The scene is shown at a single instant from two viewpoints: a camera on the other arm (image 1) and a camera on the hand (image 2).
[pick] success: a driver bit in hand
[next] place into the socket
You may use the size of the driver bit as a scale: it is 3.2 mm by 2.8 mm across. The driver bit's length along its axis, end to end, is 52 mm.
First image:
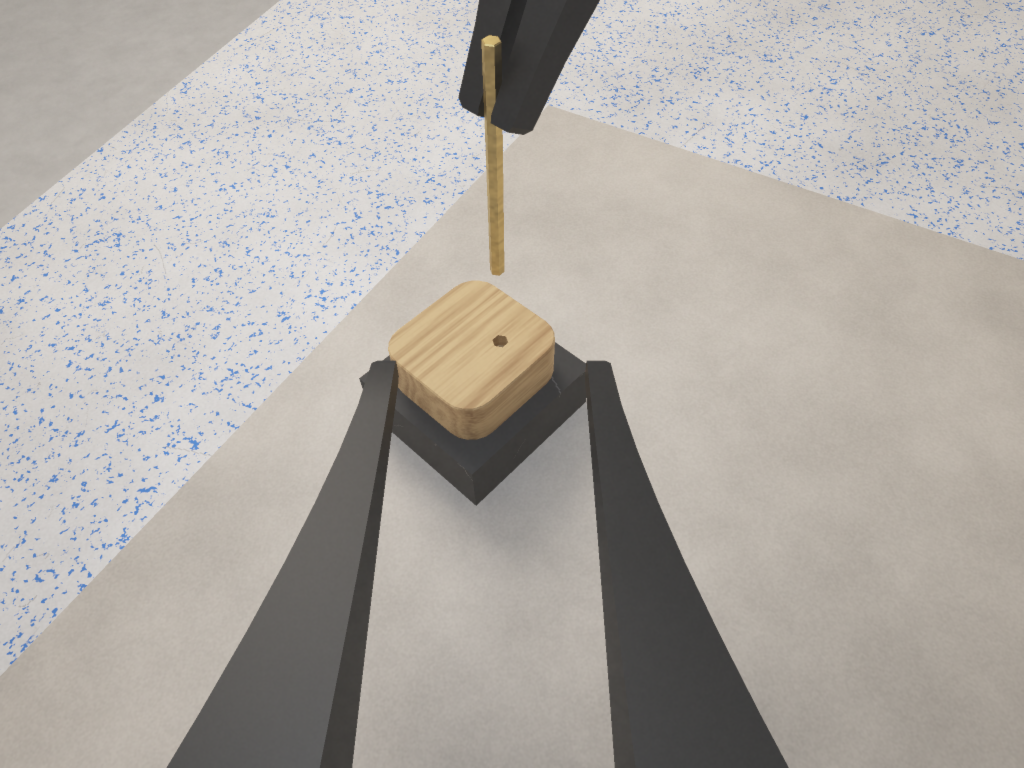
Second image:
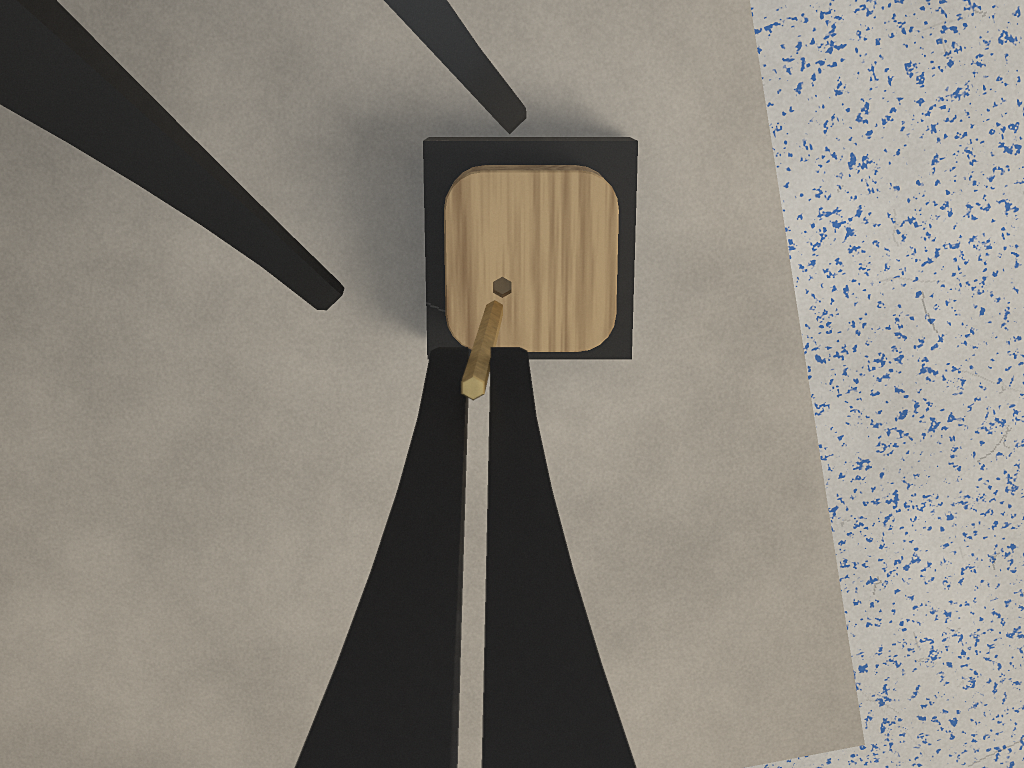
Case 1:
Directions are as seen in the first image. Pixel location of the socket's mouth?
[500, 341]
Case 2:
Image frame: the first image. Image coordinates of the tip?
[497, 271]
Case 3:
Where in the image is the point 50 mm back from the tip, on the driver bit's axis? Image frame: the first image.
[491, 52]
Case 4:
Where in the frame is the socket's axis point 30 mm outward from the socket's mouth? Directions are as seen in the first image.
[495, 251]
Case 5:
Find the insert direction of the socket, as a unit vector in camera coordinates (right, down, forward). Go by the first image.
[0.02, 0.58, 0.81]
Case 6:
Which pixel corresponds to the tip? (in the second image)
[494, 309]
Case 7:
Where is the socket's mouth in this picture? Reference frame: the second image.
[502, 287]
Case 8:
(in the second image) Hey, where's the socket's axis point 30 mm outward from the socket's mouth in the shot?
[500, 320]
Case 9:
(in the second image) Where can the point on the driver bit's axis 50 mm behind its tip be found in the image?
[474, 384]
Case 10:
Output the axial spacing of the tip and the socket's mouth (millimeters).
25.5 mm
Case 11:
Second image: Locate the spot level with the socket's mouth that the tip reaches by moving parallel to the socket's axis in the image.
[496, 282]
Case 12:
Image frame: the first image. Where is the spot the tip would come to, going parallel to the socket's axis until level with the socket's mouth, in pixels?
[500, 345]
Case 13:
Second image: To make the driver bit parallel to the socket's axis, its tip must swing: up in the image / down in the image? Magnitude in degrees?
up, 1°
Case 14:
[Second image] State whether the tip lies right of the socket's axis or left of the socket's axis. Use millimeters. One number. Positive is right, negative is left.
-1.0
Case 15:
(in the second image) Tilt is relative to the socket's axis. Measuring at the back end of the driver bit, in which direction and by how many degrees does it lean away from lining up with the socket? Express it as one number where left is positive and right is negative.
+2°
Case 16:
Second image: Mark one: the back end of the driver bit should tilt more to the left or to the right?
right
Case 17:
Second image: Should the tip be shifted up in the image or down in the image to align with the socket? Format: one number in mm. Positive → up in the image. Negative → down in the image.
-0.9
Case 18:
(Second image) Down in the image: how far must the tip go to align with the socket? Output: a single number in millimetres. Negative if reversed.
0.9
